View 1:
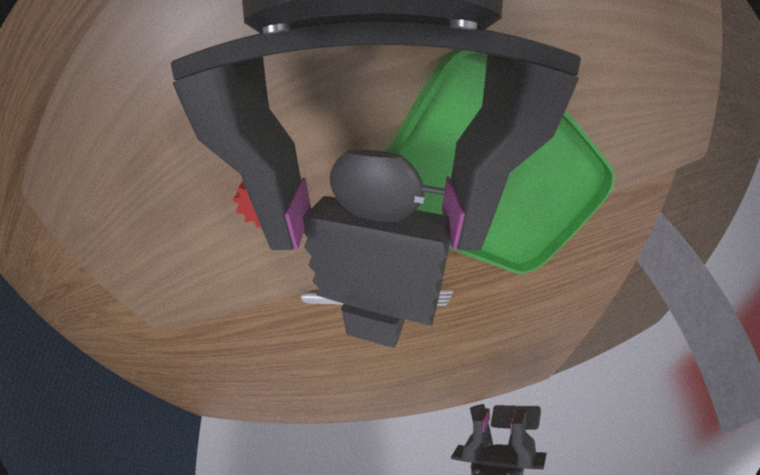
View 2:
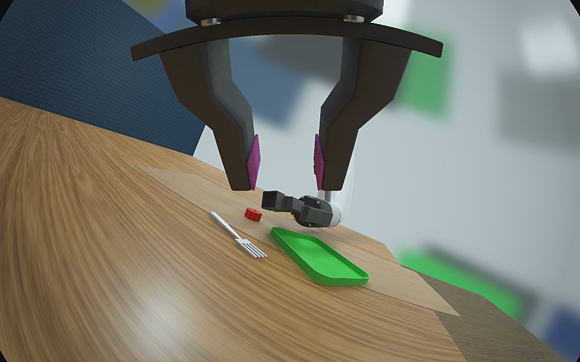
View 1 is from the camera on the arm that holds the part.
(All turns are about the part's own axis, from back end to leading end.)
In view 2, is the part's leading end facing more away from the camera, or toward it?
toward

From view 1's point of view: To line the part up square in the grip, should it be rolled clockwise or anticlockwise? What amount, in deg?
18° anticlockwise

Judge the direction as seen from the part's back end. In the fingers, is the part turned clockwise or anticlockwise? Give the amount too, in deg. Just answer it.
18° clockwise

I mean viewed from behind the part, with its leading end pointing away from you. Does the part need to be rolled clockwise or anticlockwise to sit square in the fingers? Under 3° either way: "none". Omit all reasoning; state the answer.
anticlockwise
